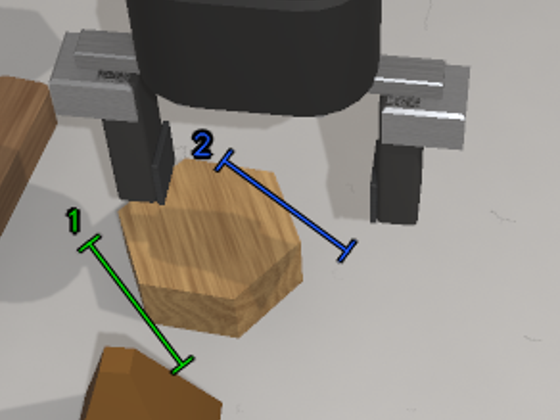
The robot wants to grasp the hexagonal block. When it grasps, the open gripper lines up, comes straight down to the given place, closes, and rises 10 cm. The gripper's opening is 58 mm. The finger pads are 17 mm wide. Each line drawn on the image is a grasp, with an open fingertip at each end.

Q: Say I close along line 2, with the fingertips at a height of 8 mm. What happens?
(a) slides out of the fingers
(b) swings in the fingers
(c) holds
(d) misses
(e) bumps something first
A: a
